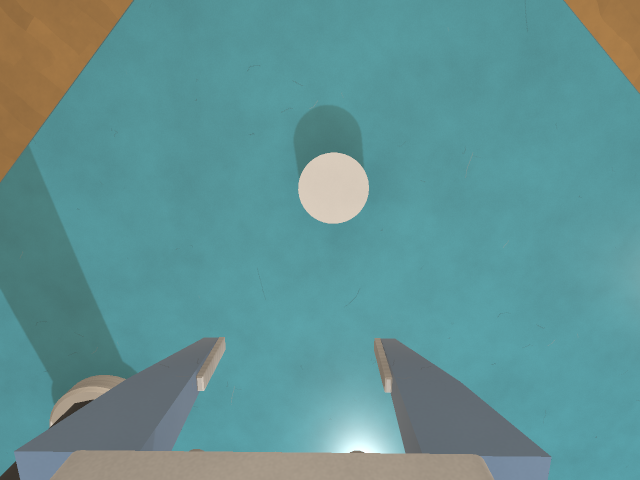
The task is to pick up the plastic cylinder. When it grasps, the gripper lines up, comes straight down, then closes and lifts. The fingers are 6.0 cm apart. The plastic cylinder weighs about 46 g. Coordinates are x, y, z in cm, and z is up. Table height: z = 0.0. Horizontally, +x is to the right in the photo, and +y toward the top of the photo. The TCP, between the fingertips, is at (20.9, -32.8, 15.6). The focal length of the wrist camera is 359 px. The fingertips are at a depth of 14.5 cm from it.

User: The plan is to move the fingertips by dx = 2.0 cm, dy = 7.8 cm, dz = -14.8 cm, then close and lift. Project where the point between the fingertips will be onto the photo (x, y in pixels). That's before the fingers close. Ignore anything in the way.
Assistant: (338, 151)

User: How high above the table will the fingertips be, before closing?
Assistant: 0.9 cm

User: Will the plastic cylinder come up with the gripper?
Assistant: No.

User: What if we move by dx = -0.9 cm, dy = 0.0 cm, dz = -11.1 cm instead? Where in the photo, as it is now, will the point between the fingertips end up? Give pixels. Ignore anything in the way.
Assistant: (297, 263)

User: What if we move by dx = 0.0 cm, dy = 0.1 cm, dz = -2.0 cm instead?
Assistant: (302, 319)

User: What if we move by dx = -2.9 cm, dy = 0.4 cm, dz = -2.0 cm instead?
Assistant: (238, 313)

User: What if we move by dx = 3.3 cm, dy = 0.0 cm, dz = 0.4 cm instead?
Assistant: (381, 348)

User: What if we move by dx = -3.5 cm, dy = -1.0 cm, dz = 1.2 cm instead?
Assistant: (204, 382)

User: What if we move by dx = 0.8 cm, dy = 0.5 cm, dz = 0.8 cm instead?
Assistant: (317, 343)

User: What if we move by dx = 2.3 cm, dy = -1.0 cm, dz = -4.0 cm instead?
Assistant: (350, 322)

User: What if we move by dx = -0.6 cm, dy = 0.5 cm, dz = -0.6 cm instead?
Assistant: (286, 324)
